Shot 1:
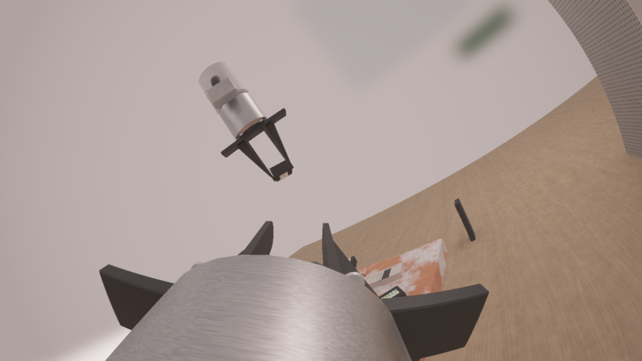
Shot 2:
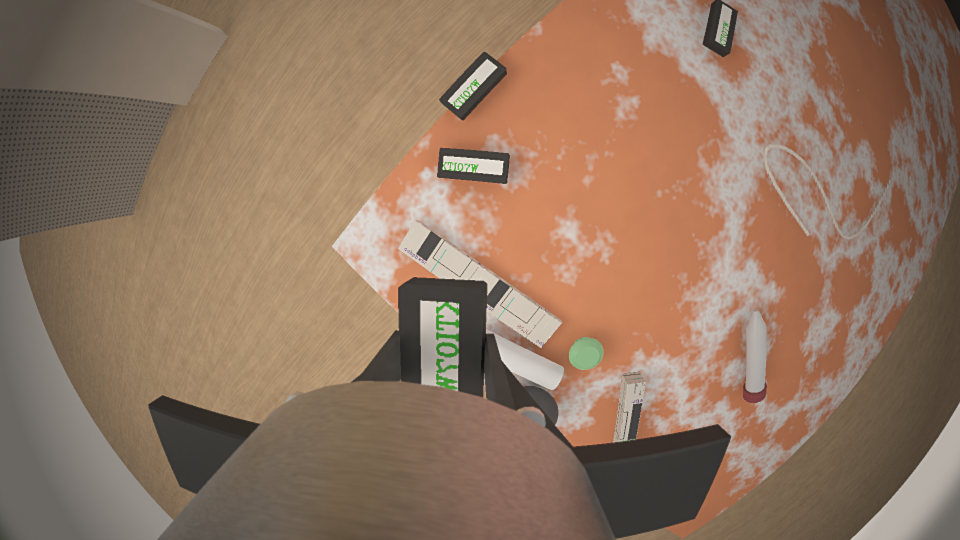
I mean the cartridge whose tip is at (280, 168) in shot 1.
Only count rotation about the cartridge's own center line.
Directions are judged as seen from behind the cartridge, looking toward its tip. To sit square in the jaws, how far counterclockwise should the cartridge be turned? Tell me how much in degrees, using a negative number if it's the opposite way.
-8

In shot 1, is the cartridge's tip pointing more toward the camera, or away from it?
Toward
